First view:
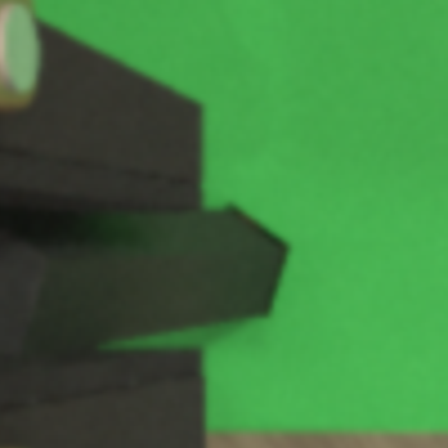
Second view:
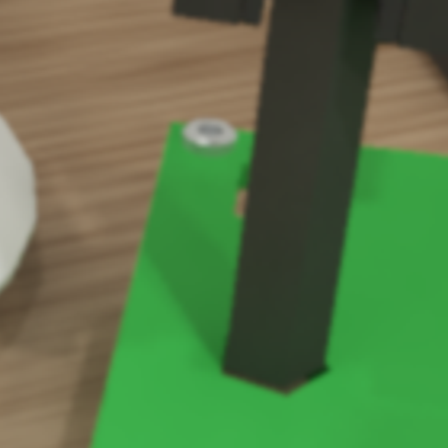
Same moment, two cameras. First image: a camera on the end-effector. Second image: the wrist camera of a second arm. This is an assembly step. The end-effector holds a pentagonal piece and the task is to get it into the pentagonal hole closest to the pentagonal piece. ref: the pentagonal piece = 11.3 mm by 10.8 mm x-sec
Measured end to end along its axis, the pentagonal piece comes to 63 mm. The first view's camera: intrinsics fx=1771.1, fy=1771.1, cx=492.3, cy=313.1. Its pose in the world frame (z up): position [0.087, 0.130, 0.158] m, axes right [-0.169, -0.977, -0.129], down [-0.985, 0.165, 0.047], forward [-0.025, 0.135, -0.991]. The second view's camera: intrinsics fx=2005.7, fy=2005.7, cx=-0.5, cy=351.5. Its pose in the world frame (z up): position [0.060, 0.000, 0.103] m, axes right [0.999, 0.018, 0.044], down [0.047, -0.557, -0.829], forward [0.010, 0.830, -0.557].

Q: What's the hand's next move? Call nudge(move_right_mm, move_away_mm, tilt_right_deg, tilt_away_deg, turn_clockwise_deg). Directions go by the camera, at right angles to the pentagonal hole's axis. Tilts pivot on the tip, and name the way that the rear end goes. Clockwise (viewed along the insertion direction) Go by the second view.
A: nudge(0.2, -0.1, 0, 0, 0)
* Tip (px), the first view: (230, 268)
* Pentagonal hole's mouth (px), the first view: (231, 266)
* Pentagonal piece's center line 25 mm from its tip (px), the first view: (151, 274)
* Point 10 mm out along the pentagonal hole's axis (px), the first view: (203, 268)
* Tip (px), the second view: (270, 359)
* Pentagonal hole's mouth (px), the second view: (271, 361)
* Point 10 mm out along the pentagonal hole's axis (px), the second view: (283, 283)
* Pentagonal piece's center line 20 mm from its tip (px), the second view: (293, 198)
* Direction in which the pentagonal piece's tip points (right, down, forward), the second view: [-0.04, 0.83, 0.56]
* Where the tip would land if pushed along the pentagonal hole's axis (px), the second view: (269, 360)
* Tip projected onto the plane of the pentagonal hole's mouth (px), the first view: (230, 268)
